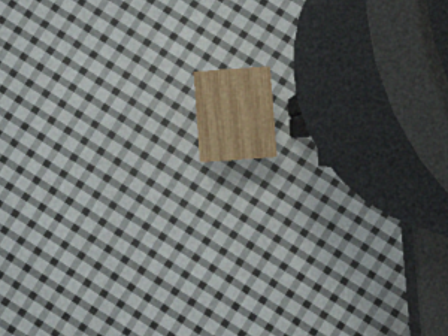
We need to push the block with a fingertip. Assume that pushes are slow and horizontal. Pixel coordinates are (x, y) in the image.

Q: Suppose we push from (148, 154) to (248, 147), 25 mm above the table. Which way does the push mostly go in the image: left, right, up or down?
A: right

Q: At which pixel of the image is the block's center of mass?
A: (231, 119)

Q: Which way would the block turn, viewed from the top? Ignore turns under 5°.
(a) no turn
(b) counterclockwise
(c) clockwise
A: b
